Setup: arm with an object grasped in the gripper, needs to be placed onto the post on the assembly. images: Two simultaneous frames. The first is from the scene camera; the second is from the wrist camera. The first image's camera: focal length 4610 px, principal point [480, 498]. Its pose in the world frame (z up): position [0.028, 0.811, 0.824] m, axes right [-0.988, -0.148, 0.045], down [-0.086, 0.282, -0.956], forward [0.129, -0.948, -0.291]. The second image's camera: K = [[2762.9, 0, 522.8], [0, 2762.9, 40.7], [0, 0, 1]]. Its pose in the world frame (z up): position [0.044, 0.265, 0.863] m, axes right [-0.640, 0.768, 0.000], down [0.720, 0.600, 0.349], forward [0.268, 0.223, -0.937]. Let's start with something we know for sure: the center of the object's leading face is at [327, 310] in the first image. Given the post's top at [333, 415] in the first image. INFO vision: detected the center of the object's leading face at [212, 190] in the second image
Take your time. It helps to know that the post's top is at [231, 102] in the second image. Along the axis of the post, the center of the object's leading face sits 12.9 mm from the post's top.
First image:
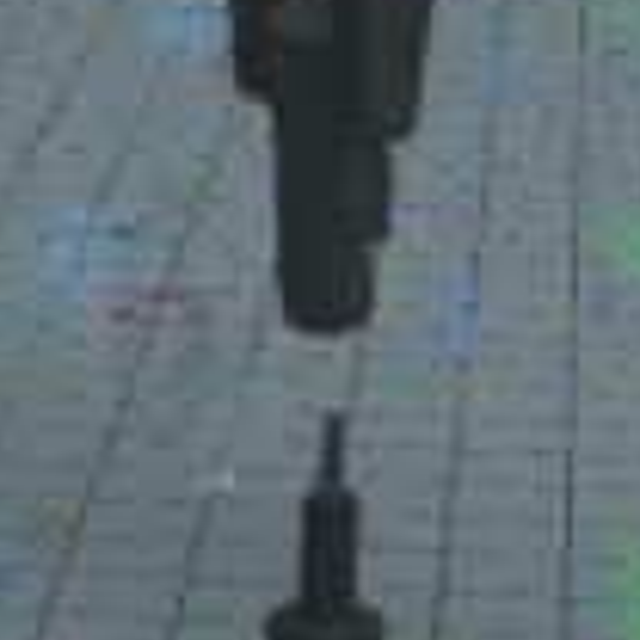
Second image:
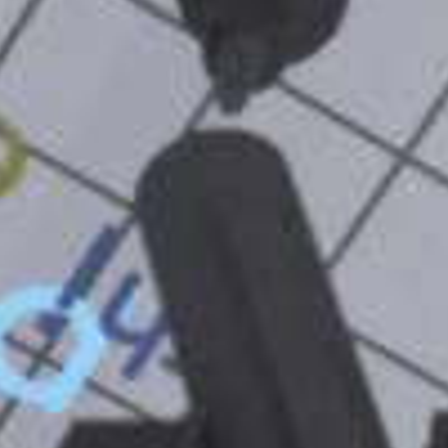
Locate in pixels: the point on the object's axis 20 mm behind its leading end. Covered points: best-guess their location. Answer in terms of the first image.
[322, 167]
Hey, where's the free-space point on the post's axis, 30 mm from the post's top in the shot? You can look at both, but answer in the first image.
[343, 166]
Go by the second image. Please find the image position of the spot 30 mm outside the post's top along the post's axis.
[184, 278]
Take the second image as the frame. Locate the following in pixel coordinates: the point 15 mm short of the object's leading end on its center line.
[256, 325]
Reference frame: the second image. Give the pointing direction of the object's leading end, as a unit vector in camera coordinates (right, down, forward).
[-0.28, -0.54, 0.80]
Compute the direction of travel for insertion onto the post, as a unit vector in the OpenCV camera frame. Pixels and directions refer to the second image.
[0.00, -0.35, 0.94]
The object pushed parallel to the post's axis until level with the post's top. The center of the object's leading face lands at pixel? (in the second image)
[231, 120]
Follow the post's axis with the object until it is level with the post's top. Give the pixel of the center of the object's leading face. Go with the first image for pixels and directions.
[323, 416]
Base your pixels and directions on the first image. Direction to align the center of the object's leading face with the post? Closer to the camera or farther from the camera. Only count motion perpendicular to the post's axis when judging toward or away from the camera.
farther
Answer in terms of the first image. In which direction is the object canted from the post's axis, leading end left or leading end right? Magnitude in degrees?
3° right
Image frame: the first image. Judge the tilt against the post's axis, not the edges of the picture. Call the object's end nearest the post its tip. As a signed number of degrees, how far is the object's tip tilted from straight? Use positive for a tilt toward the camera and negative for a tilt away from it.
-21°
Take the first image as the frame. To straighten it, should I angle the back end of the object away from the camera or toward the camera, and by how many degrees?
Away from the camera, 21 degrees
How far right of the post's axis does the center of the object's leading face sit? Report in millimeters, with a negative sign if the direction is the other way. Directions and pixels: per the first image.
-1.3
